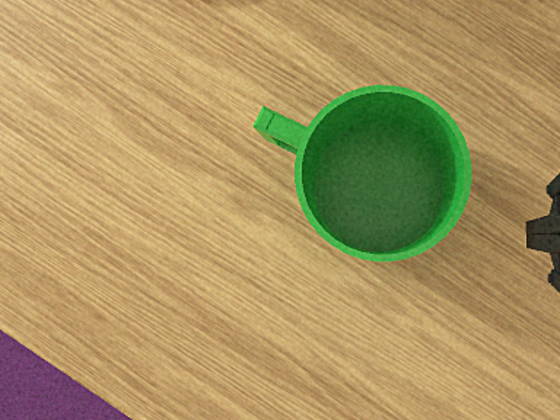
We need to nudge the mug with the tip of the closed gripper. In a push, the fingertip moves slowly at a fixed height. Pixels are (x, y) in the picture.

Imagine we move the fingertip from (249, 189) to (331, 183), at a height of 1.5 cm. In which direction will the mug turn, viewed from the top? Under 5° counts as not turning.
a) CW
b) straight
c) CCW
b
